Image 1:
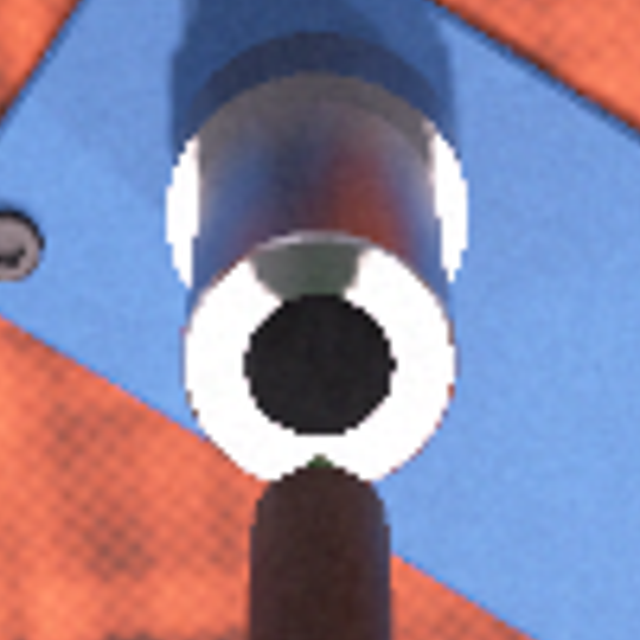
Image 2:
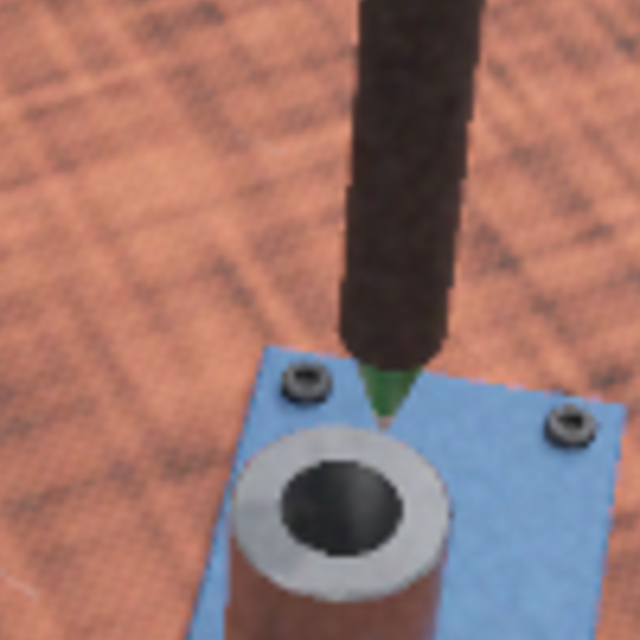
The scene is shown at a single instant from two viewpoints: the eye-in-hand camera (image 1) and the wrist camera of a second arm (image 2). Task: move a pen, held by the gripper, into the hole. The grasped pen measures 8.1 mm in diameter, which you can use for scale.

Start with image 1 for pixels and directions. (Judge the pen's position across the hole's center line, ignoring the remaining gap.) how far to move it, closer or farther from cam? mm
closer, 3.0 mm
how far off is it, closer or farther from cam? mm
farther, 3.0 mm
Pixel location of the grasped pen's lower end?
[320, 458]
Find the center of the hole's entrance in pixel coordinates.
[319, 366]
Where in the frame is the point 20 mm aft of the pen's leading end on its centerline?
[320, 589]
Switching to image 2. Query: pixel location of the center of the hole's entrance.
[341, 507]
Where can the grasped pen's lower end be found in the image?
[383, 428]
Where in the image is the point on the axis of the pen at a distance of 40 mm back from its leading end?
[419, 30]
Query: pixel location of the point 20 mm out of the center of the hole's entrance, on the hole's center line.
[356, 335]
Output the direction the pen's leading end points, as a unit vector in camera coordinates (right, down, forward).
[-0.03, 0.67, 0.74]
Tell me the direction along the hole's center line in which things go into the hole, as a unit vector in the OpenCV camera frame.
[-0.03, 0.67, 0.74]
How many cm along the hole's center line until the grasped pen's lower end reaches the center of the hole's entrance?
0.83 cm
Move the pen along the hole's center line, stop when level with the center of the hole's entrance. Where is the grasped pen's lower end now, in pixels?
[375, 497]
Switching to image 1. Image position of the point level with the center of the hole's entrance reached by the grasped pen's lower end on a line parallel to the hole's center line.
[319, 409]
